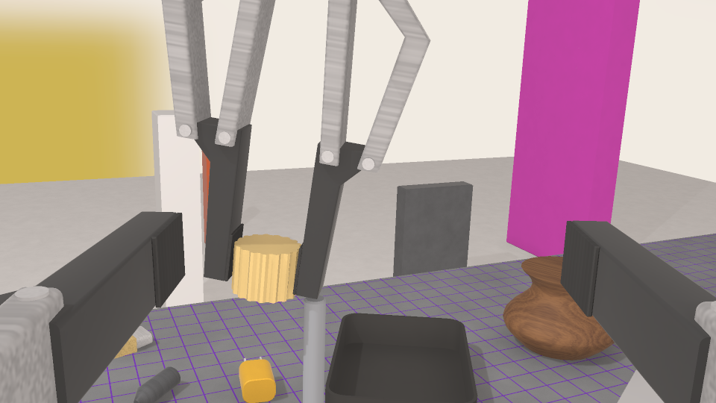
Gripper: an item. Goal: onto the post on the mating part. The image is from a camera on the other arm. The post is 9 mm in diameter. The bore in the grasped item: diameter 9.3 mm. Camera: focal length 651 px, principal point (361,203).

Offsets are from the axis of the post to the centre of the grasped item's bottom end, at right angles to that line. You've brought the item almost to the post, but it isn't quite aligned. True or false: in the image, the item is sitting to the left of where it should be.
True

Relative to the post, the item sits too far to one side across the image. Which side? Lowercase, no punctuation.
left

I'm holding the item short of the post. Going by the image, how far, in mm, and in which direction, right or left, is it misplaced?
20.2 mm, left

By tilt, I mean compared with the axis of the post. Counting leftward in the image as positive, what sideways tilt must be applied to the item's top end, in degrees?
4°

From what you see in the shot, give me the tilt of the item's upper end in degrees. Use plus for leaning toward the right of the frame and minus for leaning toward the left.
4°

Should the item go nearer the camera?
Yes

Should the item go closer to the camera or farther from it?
Closer

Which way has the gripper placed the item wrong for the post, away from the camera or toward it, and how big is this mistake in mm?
Away from the camera, 4.2 mm.
